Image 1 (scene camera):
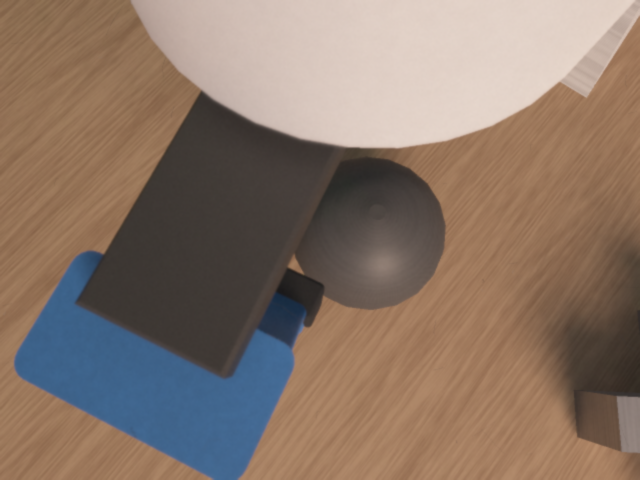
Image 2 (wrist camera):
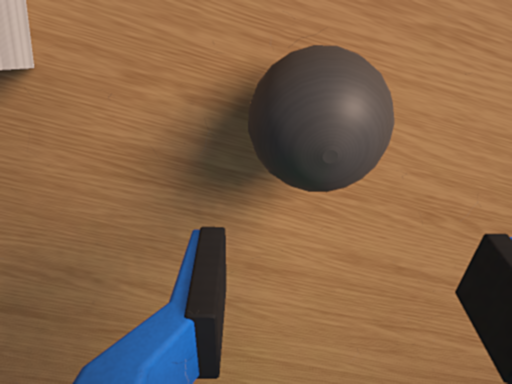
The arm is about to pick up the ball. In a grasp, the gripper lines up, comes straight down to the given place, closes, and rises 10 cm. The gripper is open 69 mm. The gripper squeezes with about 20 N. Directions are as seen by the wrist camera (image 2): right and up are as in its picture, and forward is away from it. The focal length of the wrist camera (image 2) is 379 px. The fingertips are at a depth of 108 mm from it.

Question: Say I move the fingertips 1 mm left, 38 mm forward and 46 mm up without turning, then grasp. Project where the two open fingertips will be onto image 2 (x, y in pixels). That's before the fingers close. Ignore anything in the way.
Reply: (232, 122) and (410, 127)

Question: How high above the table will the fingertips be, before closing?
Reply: 33 mm

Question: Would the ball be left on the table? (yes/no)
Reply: no

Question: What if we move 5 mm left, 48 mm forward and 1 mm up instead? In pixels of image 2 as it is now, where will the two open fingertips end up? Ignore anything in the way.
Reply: (223, 236) and (391, 240)

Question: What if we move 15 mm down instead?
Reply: (226, 313) and (467, 318)
